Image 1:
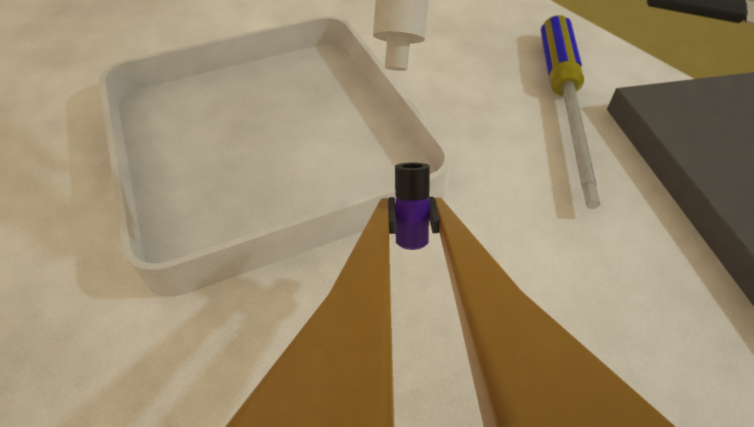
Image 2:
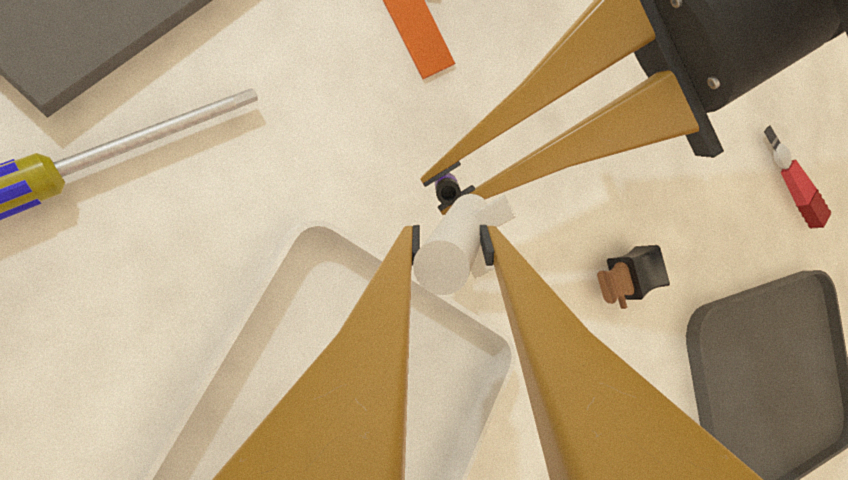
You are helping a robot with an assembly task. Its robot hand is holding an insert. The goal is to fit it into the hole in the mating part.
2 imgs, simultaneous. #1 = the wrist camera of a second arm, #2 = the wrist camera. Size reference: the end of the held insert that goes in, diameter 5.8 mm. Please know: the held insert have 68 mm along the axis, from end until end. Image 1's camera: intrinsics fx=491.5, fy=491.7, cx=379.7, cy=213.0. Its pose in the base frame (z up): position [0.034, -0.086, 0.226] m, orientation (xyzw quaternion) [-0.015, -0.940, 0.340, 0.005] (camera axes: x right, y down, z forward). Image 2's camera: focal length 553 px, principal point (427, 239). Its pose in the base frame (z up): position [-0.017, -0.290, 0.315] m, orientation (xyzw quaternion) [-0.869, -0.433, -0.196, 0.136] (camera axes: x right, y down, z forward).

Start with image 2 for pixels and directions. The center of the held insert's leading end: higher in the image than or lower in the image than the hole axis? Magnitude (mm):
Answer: Lower, 0.8 mm
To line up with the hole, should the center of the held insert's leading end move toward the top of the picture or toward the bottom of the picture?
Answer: Up
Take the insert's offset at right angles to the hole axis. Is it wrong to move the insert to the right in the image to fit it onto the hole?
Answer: Yes
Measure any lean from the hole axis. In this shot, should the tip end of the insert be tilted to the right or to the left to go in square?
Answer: It should be tilted to the left.
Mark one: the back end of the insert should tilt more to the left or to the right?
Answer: right
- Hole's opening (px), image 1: (412, 166)
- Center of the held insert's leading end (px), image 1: (396, 68)
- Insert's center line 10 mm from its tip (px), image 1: (399, 28)
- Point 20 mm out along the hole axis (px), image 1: (412, 93)
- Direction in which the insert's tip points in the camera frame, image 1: [-0.09, 0.99, 0.14]
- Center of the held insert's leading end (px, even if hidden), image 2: (473, 209)
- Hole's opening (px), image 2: (448, 193)
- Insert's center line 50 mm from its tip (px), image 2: (452, 247)
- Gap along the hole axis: 26.7 mm
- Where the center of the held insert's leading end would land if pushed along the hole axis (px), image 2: (467, 195)
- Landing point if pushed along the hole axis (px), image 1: (396, 170)
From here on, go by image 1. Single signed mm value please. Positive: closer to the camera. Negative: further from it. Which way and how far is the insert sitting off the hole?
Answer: 6.1
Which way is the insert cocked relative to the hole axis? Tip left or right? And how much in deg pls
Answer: Left, 6°
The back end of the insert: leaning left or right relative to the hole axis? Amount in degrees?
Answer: Right, 6°
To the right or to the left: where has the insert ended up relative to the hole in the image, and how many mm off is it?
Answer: To the left, 4.3 mm
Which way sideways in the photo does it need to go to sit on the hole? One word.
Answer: right
